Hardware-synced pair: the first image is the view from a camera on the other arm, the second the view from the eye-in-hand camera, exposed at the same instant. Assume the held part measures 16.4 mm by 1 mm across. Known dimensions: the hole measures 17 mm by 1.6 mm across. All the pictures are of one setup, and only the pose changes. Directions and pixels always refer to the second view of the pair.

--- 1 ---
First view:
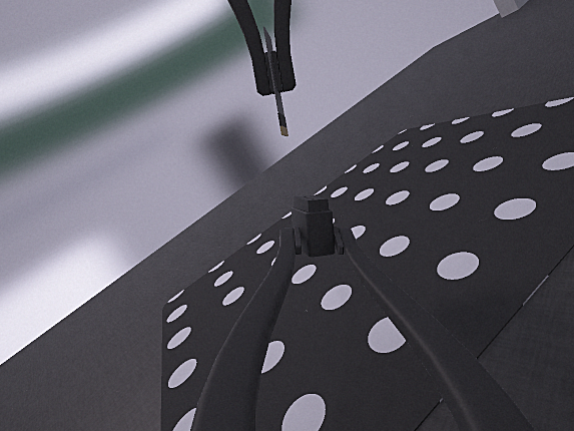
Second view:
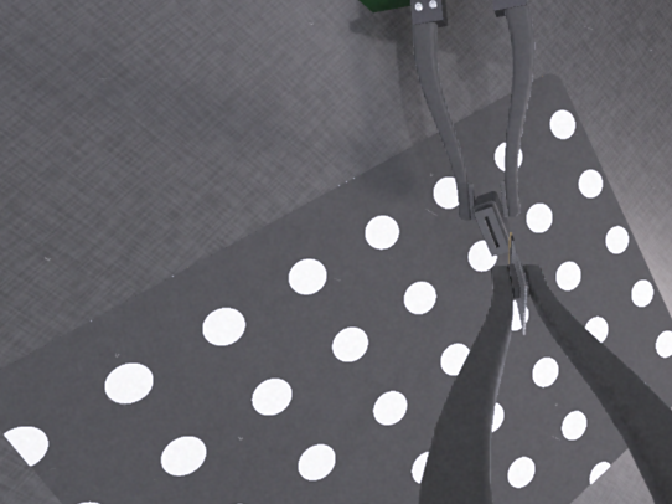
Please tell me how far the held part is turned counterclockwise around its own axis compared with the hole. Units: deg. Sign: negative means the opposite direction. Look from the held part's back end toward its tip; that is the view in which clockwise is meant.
-22
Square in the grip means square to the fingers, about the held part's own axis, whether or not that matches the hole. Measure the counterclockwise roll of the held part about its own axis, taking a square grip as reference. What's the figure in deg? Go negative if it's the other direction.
-3
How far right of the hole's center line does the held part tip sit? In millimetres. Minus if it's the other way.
9.0
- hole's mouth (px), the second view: (491, 232)

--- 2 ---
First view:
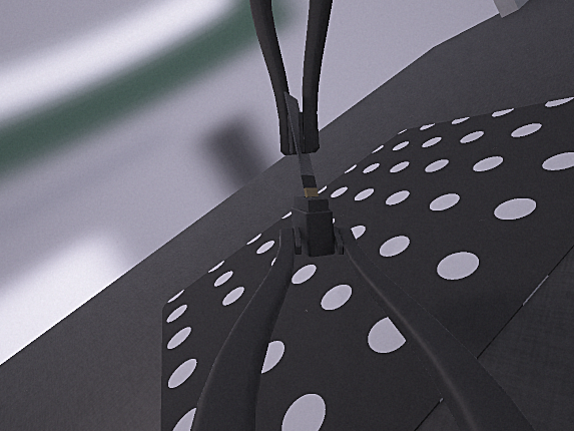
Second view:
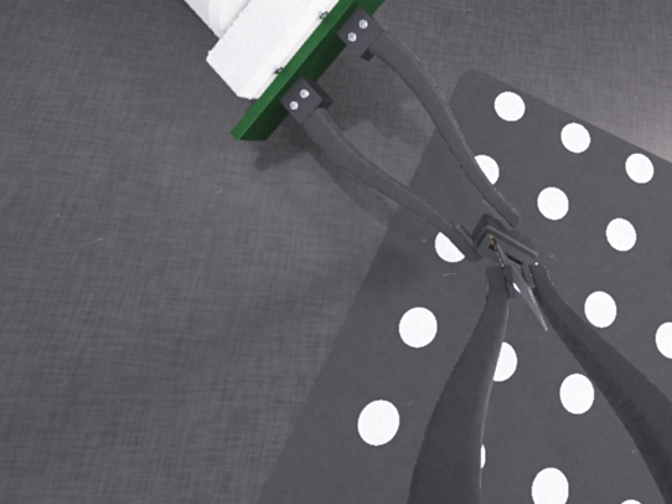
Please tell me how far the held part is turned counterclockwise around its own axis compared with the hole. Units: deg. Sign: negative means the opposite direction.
-36
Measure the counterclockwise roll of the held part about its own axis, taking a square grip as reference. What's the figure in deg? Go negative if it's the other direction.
21
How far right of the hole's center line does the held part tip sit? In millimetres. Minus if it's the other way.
-3.4
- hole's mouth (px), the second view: (506, 256)
